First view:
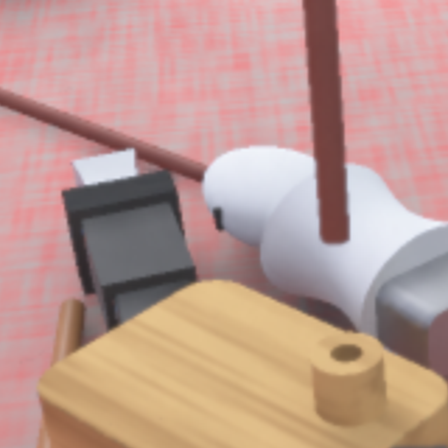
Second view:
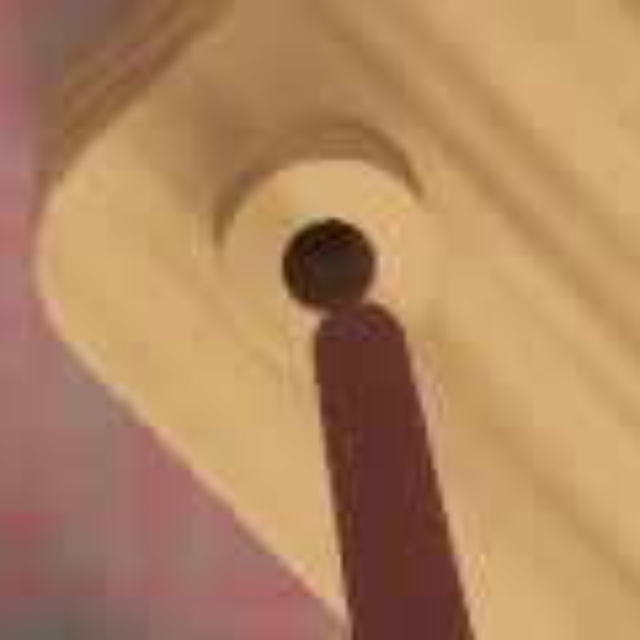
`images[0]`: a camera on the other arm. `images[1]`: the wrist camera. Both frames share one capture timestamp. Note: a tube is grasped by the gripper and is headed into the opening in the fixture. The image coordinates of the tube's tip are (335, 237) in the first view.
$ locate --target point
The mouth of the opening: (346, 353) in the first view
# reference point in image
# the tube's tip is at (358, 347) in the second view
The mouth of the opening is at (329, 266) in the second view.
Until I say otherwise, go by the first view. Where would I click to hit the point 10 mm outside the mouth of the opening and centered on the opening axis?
(342, 307)

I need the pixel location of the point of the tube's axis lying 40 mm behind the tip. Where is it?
(320, 22)

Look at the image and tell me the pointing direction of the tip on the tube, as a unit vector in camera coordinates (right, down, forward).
[0.04, 0.81, 0.58]

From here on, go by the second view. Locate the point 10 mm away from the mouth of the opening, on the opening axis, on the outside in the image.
(338, 310)

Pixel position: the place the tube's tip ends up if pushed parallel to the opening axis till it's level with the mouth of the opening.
(331, 231)

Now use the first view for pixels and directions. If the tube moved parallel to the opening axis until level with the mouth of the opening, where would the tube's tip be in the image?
(346, 360)

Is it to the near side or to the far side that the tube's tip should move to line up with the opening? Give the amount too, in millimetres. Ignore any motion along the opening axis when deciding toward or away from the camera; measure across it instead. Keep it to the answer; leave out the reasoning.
Far side, 2.3 mm

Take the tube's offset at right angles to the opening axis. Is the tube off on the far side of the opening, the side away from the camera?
No

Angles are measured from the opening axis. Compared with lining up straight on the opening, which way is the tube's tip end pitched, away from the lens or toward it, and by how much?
Away from the lens, 2°

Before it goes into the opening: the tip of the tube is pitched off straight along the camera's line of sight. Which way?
Away from the lens

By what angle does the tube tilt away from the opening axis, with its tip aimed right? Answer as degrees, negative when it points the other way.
-1
